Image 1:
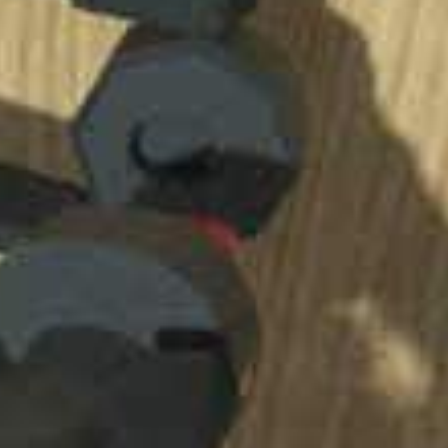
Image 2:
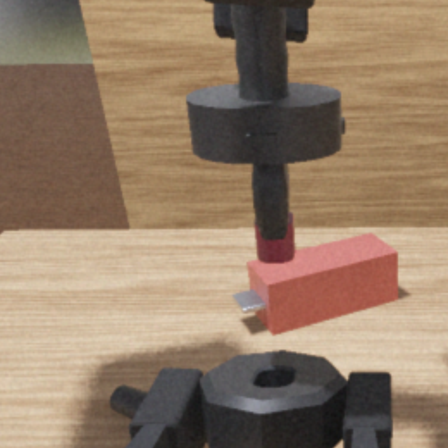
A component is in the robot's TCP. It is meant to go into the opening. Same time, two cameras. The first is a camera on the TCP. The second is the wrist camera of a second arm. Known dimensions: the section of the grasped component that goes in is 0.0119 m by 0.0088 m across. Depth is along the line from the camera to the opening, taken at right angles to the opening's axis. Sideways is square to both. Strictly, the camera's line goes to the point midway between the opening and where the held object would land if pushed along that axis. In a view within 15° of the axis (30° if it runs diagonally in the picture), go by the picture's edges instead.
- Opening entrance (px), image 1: (169, 153)
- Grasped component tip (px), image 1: (197, 245)
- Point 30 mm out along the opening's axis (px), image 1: (131, 239)
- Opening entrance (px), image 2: (274, 376)
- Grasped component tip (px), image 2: (276, 254)
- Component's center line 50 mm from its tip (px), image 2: (259, 23)
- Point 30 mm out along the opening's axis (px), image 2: (269, 252)
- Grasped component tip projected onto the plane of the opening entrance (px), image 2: (280, 362)
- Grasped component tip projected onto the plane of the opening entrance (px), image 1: (226, 165)

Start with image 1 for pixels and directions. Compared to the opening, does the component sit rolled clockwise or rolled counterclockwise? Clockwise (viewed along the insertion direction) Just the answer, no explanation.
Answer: Counterclockwise

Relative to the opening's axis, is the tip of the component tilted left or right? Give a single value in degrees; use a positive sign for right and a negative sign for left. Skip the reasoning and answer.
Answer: 10

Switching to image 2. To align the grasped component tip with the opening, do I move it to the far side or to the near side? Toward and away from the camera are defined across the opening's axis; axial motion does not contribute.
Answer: Near side

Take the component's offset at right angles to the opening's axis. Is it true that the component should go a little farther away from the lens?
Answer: No
